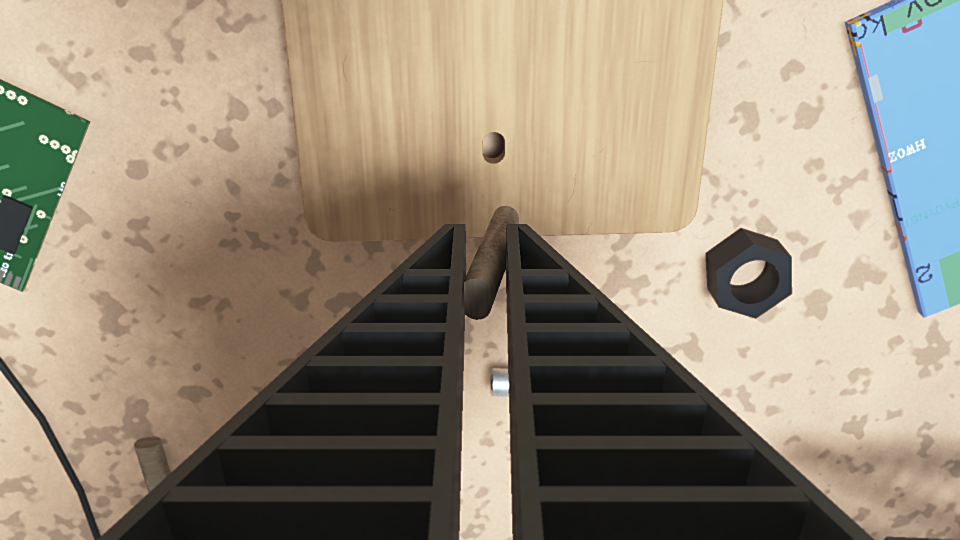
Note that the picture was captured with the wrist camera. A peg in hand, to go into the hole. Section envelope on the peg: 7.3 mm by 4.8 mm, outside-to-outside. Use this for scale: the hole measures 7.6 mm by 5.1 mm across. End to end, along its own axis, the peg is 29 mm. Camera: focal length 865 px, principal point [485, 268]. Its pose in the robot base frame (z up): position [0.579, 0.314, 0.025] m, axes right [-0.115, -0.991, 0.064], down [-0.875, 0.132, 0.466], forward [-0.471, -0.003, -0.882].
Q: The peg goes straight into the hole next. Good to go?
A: Not yet. Tilt the peg's tail end 14 deg to the right and 3 deg further from the camera, pivoting on its tip. Shift the peg 0.7 mm to the right and 0.7 mm further from the camera. Then slide it straight in.

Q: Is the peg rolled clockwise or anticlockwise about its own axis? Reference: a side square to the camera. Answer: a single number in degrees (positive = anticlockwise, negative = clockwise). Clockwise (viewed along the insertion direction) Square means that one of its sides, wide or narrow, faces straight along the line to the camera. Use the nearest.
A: 19

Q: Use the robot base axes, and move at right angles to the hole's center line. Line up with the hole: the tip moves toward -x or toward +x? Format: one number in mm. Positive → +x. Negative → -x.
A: -0.6

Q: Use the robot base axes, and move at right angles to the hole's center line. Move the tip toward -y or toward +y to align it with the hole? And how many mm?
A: -y, 0.8 mm

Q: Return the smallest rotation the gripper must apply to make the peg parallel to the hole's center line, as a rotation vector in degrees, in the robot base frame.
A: [14, -2, 0]

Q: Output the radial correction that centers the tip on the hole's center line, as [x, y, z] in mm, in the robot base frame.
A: [-0.6, -0.8, 0.0]

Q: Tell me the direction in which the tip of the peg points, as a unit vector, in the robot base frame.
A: [-0.03, -0.24, -0.97]
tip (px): [506, 224]
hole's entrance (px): [493, 148]
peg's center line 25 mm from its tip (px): [480, 288]
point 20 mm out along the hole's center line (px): [500, 181]
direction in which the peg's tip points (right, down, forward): [0.18, -0.45, 0.87]
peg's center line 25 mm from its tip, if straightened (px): [519, 290]
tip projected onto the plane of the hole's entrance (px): [490, 146]
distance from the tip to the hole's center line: 1.0 mm
